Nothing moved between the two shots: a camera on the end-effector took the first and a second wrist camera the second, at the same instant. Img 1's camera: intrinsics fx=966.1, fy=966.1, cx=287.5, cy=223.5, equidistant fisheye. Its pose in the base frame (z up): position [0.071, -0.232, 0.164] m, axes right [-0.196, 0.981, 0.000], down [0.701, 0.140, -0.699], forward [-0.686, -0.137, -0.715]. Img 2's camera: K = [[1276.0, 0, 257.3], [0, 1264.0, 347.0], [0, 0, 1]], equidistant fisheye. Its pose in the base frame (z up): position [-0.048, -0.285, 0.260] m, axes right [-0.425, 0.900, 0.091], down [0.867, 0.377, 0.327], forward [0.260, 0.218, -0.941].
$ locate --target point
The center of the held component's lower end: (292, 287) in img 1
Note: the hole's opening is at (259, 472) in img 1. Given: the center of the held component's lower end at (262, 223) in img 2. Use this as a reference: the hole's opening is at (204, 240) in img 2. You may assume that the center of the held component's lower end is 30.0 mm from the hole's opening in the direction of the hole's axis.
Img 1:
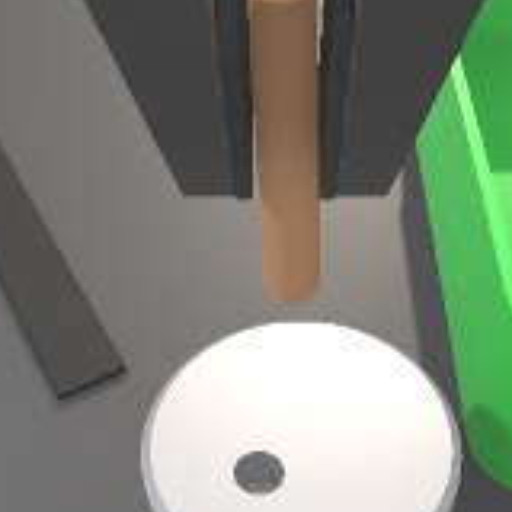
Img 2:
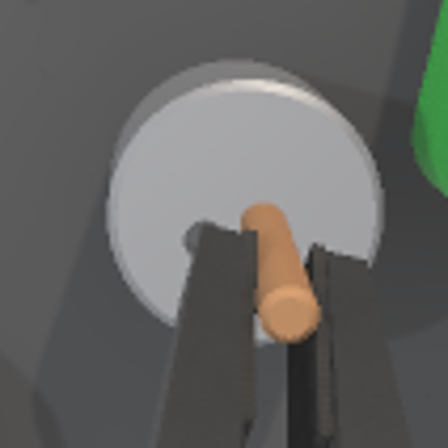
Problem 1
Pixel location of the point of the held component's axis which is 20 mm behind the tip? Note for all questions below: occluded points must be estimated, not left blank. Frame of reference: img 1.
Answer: (288, 180)
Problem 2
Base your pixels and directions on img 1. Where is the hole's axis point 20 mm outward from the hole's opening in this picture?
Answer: (255, 400)
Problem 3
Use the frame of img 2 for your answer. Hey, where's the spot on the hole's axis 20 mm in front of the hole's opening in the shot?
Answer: (211, 270)
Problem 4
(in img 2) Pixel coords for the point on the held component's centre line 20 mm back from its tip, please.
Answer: (272, 256)
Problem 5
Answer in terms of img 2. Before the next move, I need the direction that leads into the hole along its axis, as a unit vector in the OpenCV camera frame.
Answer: [-0.09, -0.33, 0.94]
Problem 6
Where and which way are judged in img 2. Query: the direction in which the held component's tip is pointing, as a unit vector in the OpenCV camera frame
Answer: [-0.06, -0.33, 0.94]
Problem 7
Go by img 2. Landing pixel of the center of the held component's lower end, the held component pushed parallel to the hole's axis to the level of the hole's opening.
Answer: (247, 185)
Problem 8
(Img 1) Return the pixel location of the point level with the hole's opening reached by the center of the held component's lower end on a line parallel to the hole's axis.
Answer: (291, 408)
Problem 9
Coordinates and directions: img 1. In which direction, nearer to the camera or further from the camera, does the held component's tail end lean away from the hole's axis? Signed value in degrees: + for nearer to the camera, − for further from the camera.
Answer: 0.4
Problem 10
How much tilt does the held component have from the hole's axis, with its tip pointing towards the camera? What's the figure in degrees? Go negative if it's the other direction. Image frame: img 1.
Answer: -0.4
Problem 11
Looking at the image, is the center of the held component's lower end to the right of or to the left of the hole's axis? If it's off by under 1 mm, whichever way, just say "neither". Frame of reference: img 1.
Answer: right
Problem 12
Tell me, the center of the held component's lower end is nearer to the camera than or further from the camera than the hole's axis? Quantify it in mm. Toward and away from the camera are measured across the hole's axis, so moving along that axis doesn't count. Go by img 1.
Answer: further, 11.7 mm
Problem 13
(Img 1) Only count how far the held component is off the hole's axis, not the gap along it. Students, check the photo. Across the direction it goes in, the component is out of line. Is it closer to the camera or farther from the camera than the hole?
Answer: Farther
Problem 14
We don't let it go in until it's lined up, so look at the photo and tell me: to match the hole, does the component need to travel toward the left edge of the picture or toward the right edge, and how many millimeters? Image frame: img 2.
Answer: Toward the left edge, 7.8 mm
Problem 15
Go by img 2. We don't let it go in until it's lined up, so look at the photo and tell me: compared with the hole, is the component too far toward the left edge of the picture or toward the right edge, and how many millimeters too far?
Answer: Toward the right edge, 7.8 mm
